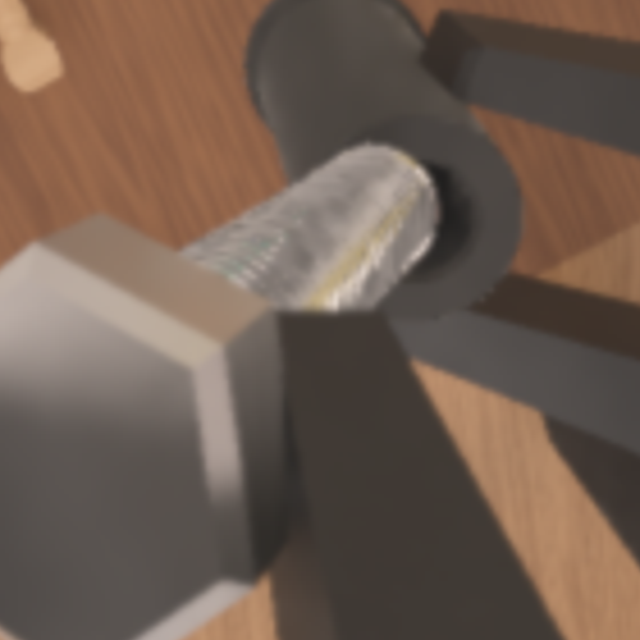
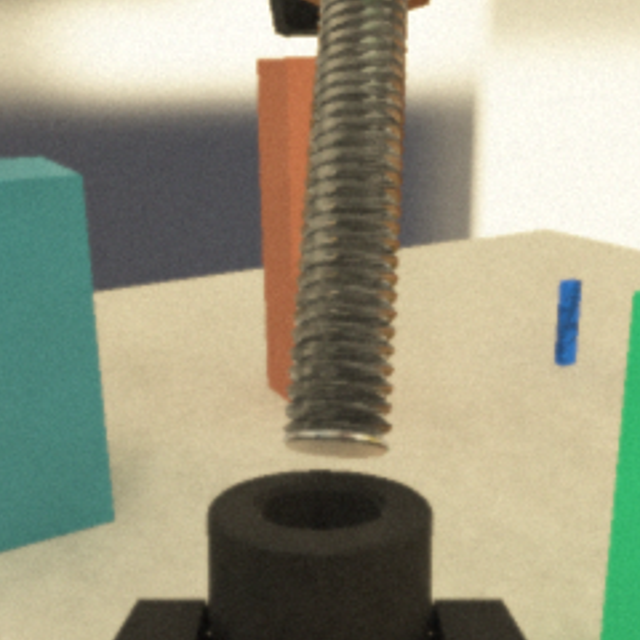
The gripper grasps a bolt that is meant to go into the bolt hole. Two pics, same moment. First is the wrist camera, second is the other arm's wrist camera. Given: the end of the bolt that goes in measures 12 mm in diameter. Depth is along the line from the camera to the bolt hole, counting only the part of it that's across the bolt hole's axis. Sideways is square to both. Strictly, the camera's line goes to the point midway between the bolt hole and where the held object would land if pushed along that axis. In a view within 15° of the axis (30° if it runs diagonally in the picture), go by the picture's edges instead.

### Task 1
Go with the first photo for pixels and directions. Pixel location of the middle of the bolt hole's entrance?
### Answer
(415, 220)

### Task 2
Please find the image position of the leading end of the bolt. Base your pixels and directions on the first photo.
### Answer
(378, 205)

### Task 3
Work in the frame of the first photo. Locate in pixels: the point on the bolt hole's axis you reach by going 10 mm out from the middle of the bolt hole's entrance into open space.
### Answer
(438, 266)

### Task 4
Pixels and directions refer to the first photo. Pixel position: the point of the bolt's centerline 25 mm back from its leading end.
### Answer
(312, 260)

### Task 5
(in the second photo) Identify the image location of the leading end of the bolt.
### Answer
(335, 449)

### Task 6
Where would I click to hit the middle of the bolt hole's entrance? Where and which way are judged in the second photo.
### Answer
(319, 503)

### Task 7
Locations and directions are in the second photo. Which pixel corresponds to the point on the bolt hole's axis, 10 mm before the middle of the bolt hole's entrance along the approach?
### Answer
(319, 405)

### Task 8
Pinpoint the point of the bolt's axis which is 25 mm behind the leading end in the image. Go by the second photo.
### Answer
(349, 236)

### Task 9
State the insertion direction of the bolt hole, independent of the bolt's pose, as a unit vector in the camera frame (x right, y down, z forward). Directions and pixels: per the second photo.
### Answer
[0.00, 1.00, 0.09]

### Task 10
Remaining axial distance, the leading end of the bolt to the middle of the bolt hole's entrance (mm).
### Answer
4.0 mm

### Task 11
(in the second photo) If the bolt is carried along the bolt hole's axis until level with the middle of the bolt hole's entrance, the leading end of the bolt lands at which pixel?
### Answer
(335, 485)

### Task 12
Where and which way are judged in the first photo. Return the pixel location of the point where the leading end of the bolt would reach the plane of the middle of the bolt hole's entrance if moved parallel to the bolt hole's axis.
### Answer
(370, 189)

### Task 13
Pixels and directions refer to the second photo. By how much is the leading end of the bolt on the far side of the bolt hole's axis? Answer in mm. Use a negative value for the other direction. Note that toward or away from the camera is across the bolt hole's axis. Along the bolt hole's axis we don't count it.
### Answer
5.4

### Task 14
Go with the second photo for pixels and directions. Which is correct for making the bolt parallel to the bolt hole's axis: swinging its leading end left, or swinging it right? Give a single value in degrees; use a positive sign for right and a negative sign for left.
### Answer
4

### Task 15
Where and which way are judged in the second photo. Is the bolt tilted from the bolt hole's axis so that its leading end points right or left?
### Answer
Left

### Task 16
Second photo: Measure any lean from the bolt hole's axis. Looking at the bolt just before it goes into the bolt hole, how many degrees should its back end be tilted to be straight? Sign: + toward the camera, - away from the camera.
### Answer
+26°

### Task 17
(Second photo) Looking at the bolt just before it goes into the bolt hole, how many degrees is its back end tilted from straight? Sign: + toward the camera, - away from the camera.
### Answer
-26°

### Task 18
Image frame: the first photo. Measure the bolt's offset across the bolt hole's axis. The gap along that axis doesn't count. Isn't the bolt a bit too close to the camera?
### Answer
Yes
